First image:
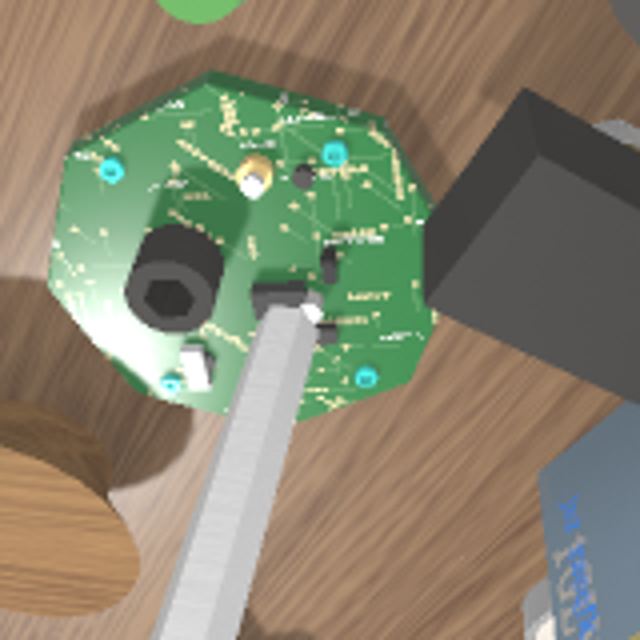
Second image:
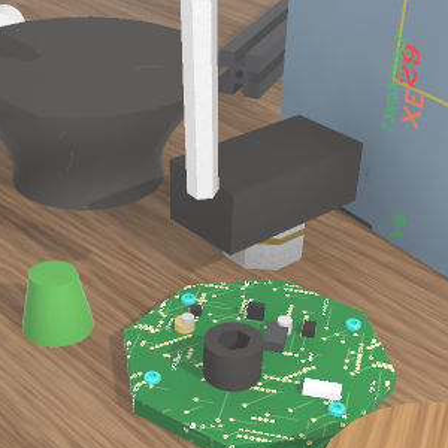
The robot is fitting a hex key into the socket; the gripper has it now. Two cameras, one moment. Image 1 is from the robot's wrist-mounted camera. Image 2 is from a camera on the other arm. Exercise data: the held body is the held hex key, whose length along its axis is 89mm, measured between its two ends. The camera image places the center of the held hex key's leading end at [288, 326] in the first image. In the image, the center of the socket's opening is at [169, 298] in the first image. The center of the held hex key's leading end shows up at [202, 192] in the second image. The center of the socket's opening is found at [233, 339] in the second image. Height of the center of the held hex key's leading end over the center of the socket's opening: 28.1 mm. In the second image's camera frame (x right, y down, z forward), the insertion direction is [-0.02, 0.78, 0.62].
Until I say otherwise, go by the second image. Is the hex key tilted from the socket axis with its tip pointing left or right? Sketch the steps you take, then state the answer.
Tip at [202, 192]
50 mm back along its center line: [199, 9]
If it were straight, that would be at [206, 2]
The difference has a component of 6.9 px left
At about 4.23 px/mm, that's 6.9 / 4.23 = 1.6 mm
Its tail end leans asin(1.6 / 50) = 2° that way, so its tip points right
=> right
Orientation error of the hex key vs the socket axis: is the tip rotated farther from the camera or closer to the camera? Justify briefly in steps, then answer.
If it were straight, the hex key would be seen about 63° from end-on
It's seen about 58° from end-on
Its tail end leans 63 - 58 = 5° closer to the camera, so its tip points farther from the camera
=> farther
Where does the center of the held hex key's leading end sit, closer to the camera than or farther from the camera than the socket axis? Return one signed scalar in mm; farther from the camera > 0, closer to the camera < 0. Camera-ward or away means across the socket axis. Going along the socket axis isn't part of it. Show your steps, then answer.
The second image: tip at [202, 192], socket at [233, 339]
The first image: tip at [288, 326], socket at [169, 298]
Let g be the gap along the axis, d the offset away from the second image's camera, and s the offset to the right in the second image
s ≈ -9.7 mm
In the second image it looks 39.7 mm out along the axis: 0.8 g + 0.6 d + 0.02 s = 39.7
In the first image it looks -1.4 mm out along the axis: 0.64 g - 0.47 d + 0.6 s = -1.4
Solving: g = 28.2 mm, d = 28.9 mm
=> 28.9
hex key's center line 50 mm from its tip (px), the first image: [197, 623]
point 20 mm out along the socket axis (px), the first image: [145, 375]
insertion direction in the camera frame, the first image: [0.04, -0.50, 0.86]
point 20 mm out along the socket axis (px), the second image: [236, 276]
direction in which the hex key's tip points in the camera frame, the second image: [0.01, 0.72, 0.69]
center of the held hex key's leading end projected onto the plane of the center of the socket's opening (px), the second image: [201, 279]
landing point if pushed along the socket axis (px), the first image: [306, 215]
